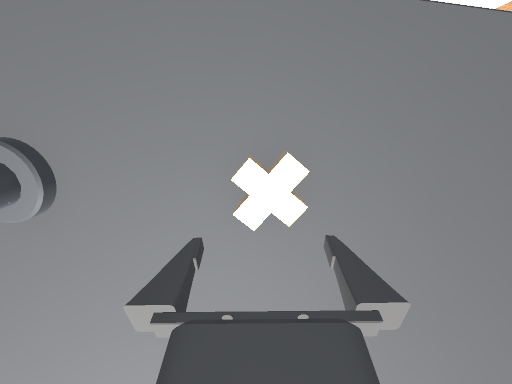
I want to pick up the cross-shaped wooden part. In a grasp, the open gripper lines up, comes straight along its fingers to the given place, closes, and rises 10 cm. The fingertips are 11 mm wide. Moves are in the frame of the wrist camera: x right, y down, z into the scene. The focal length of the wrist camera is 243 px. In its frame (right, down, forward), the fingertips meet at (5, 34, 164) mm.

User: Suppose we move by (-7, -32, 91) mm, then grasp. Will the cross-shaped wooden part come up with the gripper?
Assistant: No

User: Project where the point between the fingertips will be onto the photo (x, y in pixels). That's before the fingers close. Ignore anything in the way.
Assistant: (254, 193)
